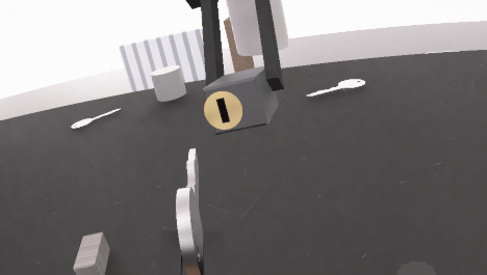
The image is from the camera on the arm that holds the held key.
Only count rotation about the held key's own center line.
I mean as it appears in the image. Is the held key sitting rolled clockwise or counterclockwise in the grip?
counterclockwise
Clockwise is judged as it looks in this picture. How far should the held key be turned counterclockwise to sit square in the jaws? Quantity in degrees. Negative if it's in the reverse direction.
-11
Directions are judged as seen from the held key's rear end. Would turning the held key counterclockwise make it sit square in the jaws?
no
